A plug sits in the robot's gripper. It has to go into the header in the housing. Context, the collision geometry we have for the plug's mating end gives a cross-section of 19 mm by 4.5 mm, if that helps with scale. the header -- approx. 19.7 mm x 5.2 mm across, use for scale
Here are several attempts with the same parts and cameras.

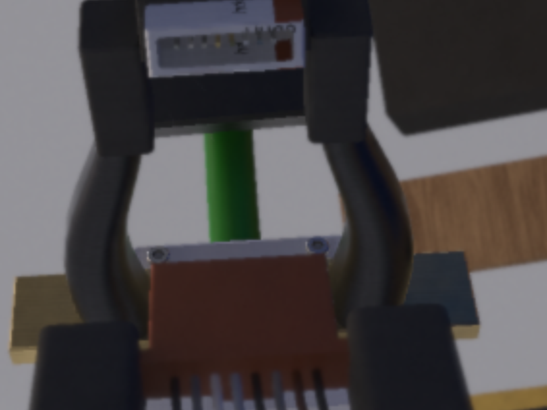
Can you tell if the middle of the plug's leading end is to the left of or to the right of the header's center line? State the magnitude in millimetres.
0 mm
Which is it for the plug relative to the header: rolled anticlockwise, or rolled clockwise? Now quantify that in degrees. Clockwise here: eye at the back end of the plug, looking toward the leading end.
0.0 degrees
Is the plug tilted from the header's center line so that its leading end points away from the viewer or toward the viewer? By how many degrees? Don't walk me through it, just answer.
0.0 degrees
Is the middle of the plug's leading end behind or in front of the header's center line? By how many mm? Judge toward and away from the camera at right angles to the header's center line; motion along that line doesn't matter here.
0 mm
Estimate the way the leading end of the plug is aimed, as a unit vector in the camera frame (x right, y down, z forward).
[-0.01, -0.56, 0.83]

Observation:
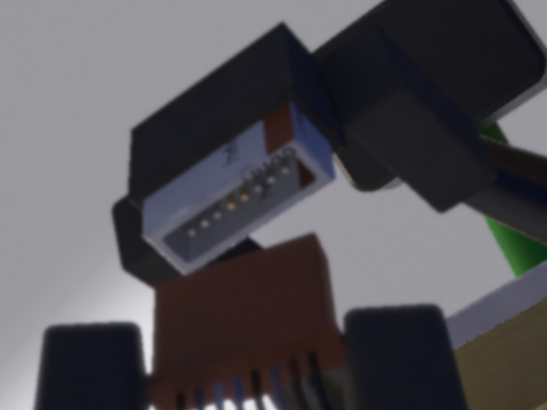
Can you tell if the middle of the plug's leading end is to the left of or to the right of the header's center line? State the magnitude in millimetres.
0 mm
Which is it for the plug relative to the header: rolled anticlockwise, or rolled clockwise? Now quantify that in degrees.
Clockwise, 16.1 degrees
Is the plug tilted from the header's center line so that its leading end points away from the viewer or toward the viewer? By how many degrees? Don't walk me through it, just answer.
Toward, 0.4 degrees
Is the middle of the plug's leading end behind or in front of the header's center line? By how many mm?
0 mm
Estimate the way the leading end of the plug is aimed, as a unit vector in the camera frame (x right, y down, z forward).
[0.00, -0.57, 0.82]

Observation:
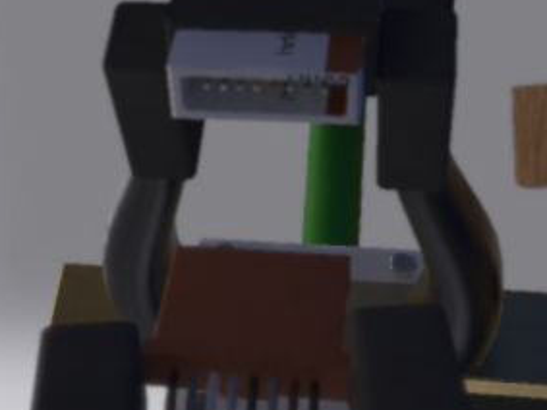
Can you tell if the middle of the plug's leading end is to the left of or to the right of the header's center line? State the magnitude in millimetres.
Right, 3 mm
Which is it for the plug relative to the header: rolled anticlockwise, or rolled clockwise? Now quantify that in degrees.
Clockwise, 0.2 degrees
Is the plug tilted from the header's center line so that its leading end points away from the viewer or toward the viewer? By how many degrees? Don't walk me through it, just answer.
0.0 degrees
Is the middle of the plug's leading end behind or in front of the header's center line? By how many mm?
Behind, 7 mm
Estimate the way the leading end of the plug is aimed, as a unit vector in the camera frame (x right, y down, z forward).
[0.16, -0.64, 0.75]
